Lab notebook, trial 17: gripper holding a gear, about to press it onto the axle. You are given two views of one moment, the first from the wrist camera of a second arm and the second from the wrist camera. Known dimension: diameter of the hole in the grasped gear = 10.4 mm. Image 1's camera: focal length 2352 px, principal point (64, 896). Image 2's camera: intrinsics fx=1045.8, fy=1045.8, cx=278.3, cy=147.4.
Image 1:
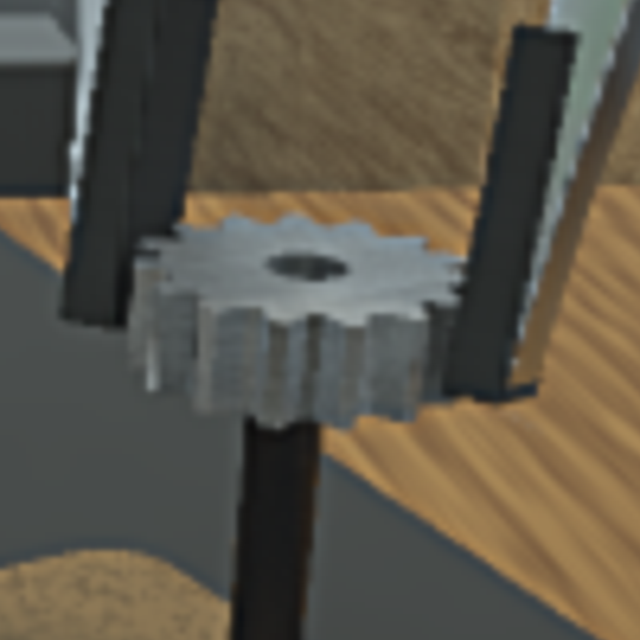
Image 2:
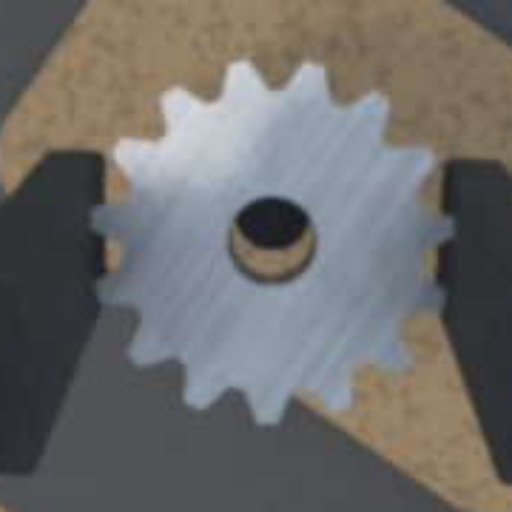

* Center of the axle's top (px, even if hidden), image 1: (288, 376)
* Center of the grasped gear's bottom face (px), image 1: (296, 366)
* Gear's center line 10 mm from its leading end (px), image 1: (304, 287)
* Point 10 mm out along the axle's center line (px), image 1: (295, 296)
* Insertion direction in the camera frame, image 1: [-0.03, 0.84, 0.54]
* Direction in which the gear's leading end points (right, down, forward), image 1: [-0.04, 0.84, 0.54]
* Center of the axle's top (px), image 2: (272, 212)
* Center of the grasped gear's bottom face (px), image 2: (272, 233)
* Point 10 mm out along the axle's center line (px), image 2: (273, 216)
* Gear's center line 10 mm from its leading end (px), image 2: (272, 239)
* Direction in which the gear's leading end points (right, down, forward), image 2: [0.00, 0.01, 1.00]
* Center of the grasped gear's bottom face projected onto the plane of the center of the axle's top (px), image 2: (272, 233)
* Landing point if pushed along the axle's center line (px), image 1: (296, 369)
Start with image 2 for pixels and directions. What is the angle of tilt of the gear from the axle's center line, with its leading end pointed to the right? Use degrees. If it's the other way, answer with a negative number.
1
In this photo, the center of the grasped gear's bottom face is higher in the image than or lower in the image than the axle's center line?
Lower
